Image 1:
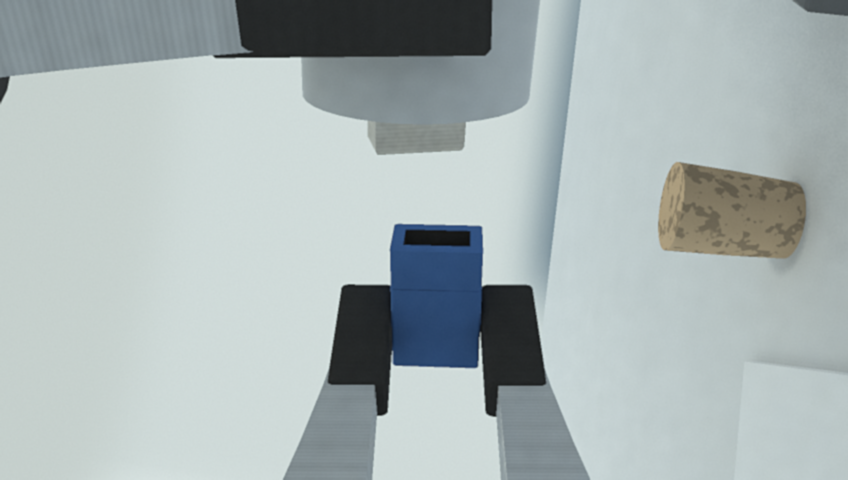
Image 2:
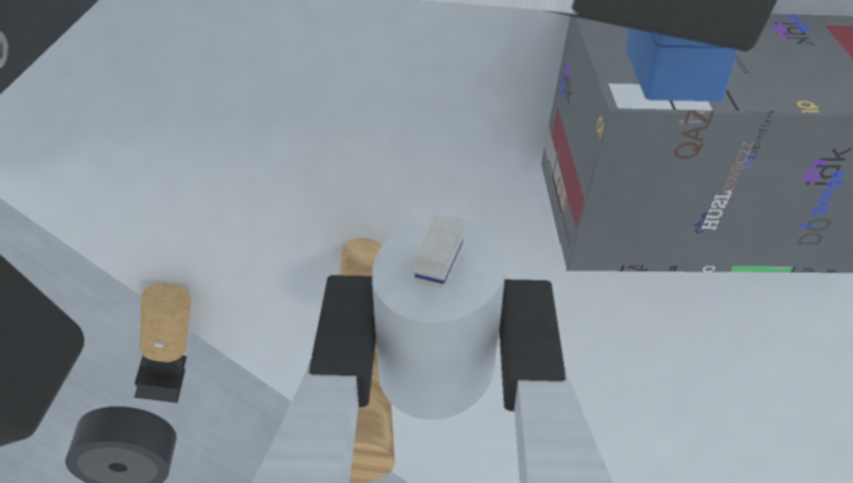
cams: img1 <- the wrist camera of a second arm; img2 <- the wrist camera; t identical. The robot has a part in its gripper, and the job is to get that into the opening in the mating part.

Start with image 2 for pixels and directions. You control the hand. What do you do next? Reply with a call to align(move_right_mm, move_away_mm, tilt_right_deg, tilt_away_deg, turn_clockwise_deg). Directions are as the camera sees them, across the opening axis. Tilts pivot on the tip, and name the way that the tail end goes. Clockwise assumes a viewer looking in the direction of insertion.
align(30.5, 6.7, 0, -2, 17)
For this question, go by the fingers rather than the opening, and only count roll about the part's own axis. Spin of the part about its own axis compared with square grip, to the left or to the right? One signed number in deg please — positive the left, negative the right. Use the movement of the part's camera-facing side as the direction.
17
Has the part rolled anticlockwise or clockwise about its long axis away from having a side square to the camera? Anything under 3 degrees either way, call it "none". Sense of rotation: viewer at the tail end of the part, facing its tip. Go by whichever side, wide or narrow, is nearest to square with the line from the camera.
Anticlockwise
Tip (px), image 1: (415, 145)
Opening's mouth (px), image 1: (437, 237)
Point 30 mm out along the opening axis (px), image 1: (438, 64)
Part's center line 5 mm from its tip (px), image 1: (416, 104)
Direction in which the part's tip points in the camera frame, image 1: [-0.04, 0.88, 0.47]
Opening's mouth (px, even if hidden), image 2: (671, 72)
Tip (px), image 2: (439, 236)
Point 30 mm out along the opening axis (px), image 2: (631, 241)
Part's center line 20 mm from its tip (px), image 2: (438, 320)
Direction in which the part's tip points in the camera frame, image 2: [0.00, -0.74, -0.67]
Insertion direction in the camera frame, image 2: [0.01, -0.77, -0.64]
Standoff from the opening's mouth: 0.029 m
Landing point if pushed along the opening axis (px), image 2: (443, 74)
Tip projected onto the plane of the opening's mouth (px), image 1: (416, 345)
